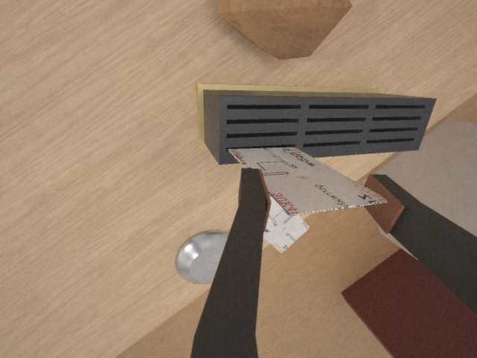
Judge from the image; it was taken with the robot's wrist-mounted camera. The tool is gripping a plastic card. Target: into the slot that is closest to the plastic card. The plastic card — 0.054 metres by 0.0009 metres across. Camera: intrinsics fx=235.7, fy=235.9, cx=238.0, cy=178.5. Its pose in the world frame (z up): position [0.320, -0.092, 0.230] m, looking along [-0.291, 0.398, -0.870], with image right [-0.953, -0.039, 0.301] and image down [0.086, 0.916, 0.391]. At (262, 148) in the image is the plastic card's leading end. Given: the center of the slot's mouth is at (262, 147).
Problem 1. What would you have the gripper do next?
It's lined up and straight, so guide it straight in.

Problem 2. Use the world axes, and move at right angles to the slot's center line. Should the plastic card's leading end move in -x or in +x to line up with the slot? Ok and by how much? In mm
0 mm

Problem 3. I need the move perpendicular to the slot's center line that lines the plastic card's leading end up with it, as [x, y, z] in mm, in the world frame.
[0.0, -0.4, 0.0]

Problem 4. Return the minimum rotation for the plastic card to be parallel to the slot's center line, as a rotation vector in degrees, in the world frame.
[1, 2, 0]

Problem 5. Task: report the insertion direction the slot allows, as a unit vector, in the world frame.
[0.00, 0.00, -1.00]
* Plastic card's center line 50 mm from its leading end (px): (299, 175)
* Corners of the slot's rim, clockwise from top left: (226, 147), (295, 144), (295, 147), (226, 151)
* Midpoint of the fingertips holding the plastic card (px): (312, 184)
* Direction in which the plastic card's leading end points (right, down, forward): [-0.33, -0.41, 0.85]
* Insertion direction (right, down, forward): [-0.30, -0.39, 0.87]
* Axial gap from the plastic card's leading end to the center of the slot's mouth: 1 mm
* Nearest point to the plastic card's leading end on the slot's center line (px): (262, 148)
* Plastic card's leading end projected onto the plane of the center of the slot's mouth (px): (262, 148)
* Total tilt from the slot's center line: 2.0°
